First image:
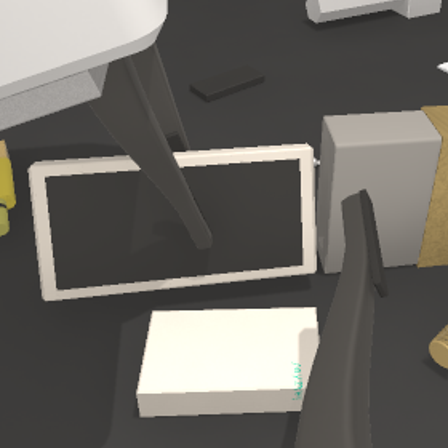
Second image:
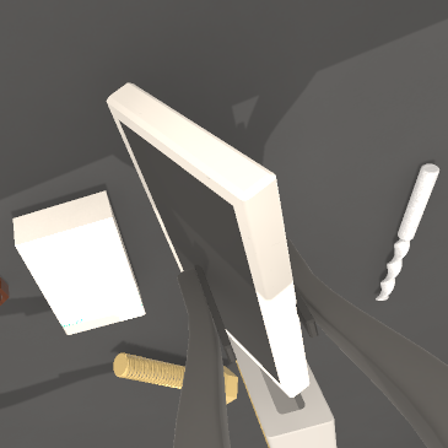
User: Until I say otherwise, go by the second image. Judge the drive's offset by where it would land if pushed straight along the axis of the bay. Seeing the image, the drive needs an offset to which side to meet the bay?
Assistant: The right
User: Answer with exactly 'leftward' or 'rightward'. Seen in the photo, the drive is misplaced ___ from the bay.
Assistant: leftward
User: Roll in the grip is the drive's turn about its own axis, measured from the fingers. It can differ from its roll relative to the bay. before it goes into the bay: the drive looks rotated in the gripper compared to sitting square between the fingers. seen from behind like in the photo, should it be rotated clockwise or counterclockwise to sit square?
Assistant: clockwise
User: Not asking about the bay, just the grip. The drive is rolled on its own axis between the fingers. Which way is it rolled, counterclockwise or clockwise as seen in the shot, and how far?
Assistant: Counterclockwise, 22°
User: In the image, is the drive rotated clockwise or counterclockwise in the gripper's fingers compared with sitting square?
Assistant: counterclockwise
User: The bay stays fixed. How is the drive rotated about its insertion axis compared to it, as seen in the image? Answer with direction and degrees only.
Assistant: counterclockwise 22 degrees
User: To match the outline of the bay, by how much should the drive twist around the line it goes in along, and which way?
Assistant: Clockwise, 22°.
